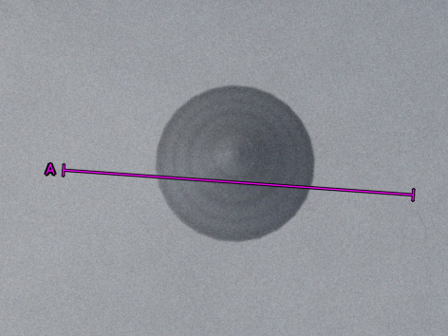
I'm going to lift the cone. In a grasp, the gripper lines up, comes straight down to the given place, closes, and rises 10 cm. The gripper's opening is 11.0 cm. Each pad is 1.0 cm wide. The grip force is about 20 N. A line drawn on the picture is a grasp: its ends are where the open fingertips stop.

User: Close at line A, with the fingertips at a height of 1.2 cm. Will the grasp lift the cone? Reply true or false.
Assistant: false
